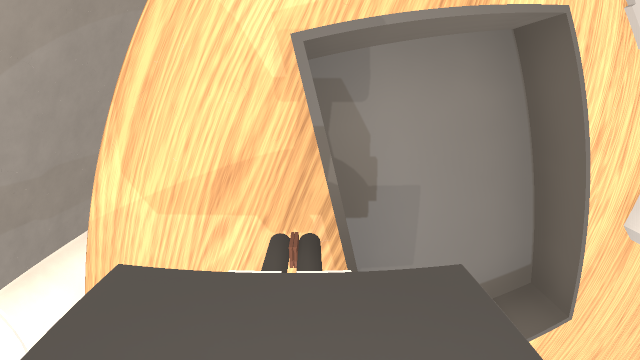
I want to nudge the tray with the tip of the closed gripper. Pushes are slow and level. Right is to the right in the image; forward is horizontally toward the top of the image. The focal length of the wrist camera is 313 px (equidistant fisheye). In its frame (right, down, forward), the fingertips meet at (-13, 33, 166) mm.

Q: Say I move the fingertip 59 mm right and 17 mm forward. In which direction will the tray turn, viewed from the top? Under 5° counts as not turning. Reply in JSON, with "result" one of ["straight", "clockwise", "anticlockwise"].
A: {"result": "straight"}

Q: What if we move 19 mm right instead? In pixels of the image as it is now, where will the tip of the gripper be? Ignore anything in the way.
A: (331, 241)

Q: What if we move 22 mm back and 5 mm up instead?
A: (296, 280)
